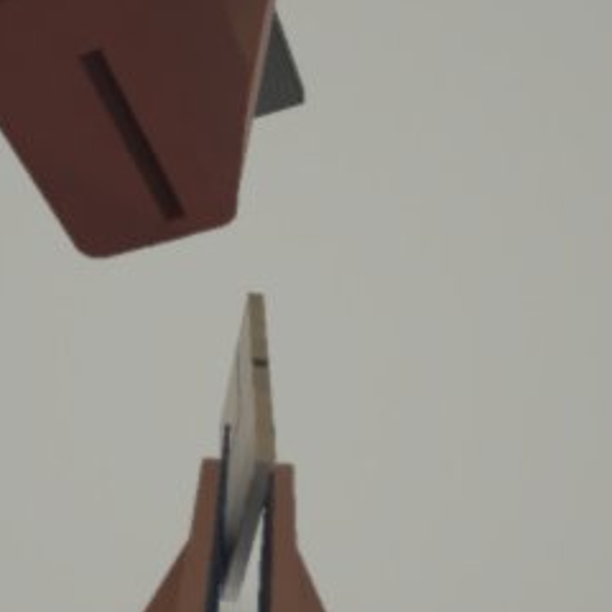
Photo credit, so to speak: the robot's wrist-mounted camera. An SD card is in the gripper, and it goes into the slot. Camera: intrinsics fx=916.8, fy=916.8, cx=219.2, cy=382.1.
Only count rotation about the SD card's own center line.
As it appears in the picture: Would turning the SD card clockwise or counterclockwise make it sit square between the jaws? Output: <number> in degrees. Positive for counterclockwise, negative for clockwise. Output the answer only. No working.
7
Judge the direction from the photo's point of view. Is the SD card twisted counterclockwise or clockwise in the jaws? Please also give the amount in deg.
Clockwise, 7°
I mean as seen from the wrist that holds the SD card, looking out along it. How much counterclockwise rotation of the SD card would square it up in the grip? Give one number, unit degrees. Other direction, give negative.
7
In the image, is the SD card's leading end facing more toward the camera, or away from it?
Away
